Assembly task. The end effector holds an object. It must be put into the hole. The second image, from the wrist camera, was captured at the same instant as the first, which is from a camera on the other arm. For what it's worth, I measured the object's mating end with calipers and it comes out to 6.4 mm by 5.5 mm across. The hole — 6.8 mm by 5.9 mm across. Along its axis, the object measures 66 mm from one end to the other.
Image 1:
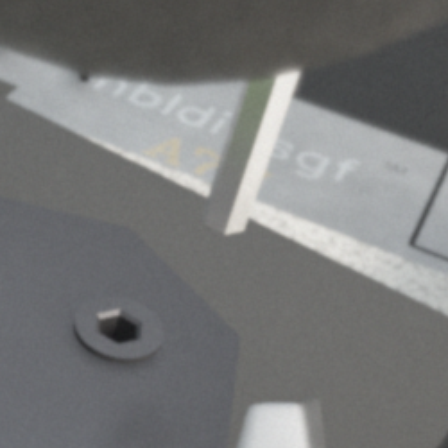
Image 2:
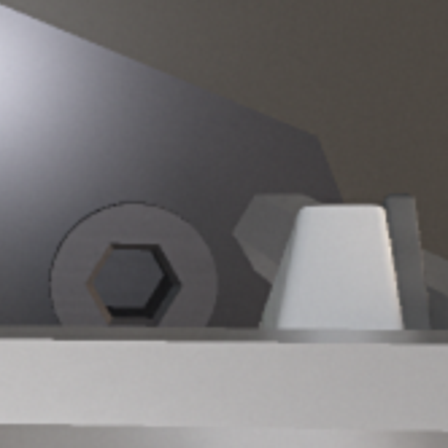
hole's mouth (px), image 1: [119, 326]
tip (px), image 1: [222, 223]
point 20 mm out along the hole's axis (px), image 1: [149, 222]
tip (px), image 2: [277, 231]
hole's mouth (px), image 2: [133, 285]
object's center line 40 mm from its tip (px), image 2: [415, 317]
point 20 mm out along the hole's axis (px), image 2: [161, 319]
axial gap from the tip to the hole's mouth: 20.5 mm
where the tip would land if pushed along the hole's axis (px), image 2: [232, 208]
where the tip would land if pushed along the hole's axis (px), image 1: [185, 329]
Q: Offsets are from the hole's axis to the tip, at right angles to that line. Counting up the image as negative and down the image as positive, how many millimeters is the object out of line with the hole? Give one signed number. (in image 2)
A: -6.6 mm
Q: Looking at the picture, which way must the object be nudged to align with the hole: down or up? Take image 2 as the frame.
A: Down
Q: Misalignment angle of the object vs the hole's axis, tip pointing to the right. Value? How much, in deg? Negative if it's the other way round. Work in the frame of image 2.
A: 1
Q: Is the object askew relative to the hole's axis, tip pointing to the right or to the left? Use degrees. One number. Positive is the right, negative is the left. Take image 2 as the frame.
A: 1
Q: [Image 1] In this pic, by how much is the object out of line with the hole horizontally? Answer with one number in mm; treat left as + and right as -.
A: -9.7 mm
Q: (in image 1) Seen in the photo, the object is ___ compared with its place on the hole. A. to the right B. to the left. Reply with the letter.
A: A
